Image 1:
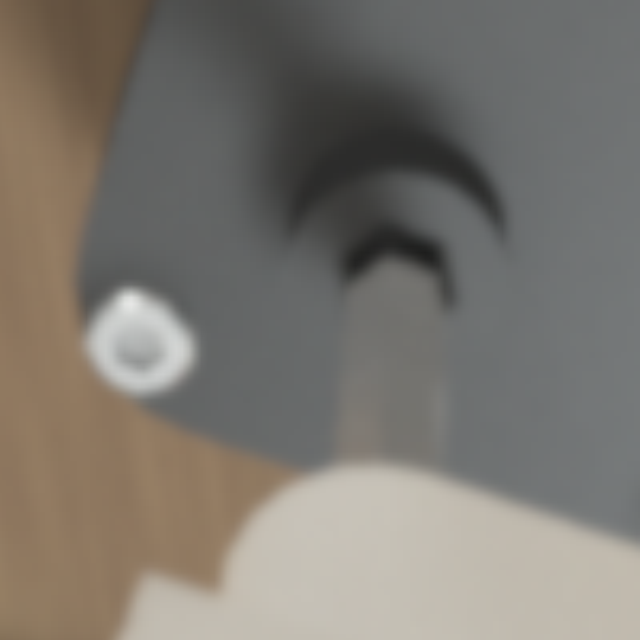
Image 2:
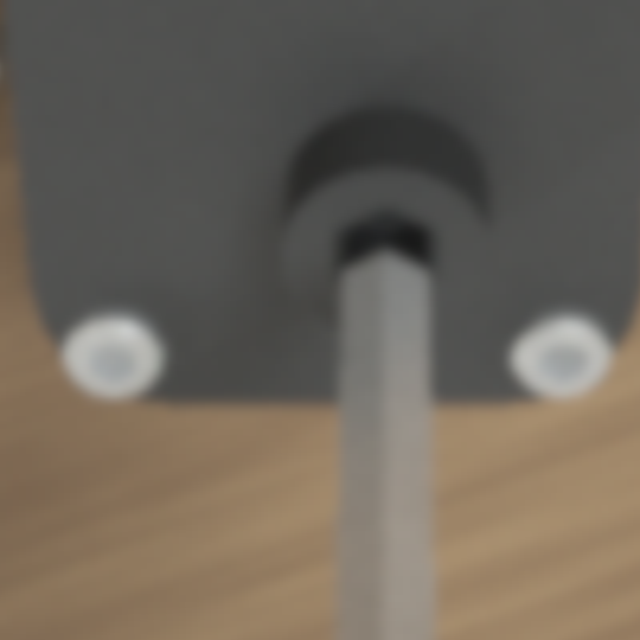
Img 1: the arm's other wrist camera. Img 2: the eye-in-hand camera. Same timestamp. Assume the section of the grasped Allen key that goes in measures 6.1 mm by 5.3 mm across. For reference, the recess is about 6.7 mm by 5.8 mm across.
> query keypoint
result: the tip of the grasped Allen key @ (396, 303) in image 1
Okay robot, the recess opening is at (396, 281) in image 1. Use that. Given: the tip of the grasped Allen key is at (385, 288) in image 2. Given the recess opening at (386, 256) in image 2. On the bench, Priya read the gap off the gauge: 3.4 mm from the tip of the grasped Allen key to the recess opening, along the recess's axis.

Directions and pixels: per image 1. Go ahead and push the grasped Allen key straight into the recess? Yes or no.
Yes. It's lined up and straight, so push it straight in.
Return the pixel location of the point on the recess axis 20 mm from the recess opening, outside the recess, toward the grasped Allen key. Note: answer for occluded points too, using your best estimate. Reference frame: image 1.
(391, 430)
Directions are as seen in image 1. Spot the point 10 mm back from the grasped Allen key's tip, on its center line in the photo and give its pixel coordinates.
(394, 376)
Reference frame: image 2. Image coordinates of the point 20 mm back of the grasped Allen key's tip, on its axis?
(385, 497)
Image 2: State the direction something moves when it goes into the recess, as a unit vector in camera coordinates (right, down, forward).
[0.00, -0.58, 0.81]
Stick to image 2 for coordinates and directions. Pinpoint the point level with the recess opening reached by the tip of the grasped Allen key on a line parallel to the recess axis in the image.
(385, 256)
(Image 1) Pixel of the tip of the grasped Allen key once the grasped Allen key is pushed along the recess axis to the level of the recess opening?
(397, 280)
